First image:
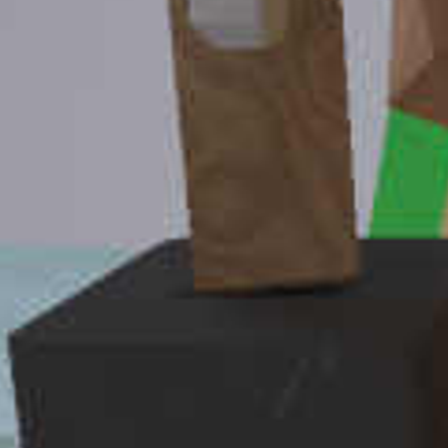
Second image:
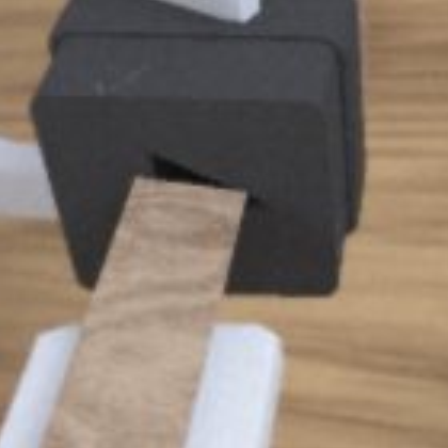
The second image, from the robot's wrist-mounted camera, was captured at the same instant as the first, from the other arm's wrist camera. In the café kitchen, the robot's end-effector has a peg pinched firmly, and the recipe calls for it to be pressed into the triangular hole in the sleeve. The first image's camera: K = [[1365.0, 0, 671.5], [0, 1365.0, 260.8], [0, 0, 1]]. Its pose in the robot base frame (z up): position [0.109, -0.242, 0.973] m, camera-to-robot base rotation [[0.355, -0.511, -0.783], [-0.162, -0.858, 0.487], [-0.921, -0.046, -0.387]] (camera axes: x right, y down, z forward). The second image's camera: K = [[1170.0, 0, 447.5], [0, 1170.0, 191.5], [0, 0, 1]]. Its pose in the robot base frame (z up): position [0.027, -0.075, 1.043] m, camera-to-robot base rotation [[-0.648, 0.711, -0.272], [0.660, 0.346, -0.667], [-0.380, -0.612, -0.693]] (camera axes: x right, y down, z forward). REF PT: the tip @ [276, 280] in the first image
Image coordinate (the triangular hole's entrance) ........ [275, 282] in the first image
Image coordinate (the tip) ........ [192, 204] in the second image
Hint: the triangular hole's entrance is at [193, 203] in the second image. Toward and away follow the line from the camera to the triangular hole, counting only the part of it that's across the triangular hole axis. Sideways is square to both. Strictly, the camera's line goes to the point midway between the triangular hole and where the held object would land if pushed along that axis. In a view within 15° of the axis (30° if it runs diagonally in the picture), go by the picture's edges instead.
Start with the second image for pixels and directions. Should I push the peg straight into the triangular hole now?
No. Roll the peg 21° clockwise, as seen from its tail end. Then guide it straight in.
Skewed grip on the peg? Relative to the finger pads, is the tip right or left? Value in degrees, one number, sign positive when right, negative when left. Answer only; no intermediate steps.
0
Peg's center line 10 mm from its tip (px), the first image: [266, 159]
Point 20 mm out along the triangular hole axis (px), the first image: [256, 34]
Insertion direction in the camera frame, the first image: [0.01, 0.97, 0.25]
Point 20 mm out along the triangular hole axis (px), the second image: [155, 330]
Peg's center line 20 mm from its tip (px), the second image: [154, 331]
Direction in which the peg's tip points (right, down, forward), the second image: [0.02, -0.64, 0.77]
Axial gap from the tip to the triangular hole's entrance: 0 mm
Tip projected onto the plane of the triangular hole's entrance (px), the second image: [192, 203]
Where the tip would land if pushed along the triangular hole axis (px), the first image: [276, 282]
